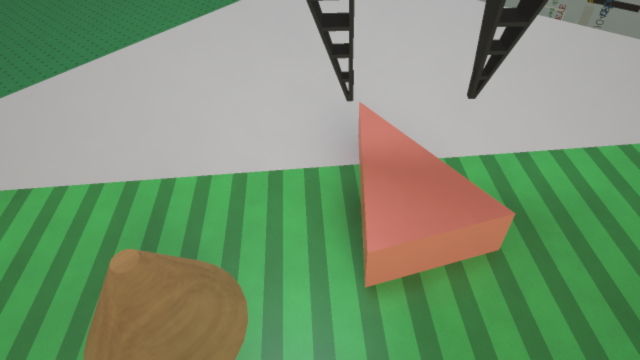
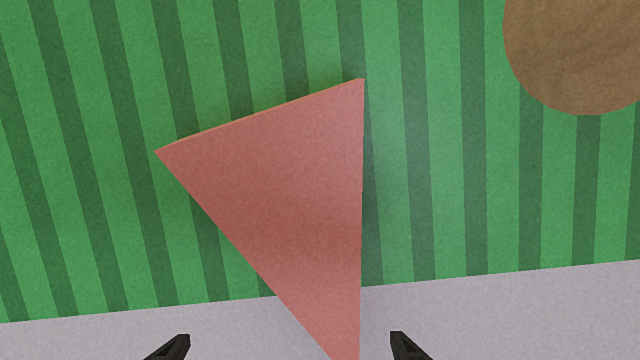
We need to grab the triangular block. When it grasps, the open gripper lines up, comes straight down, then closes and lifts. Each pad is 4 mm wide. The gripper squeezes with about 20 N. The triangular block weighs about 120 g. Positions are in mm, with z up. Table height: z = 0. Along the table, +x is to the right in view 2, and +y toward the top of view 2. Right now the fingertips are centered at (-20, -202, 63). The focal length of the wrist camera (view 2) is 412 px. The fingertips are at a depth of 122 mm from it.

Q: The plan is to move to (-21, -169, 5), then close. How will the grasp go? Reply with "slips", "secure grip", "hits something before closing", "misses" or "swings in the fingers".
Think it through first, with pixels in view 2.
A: Open fingertips: (226, 182) and (369, 180)
Their height above the table: 5 mm
Way in: a finger hits the triangular block at (210, 204).
Answer: hits something before closing
